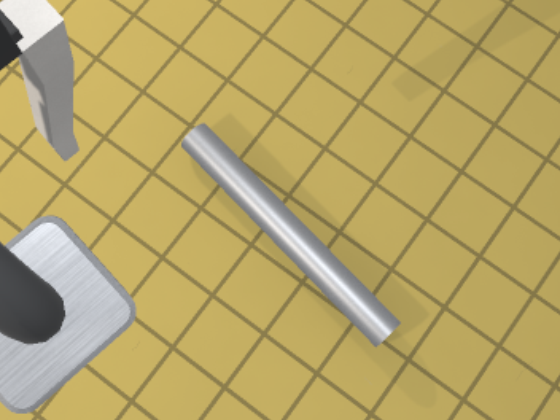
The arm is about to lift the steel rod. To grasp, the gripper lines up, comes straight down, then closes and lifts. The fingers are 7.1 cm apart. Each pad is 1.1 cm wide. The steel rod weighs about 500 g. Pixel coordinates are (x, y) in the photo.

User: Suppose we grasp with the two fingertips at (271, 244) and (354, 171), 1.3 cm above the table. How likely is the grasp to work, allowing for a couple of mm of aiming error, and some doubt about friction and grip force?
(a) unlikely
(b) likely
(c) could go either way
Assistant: c
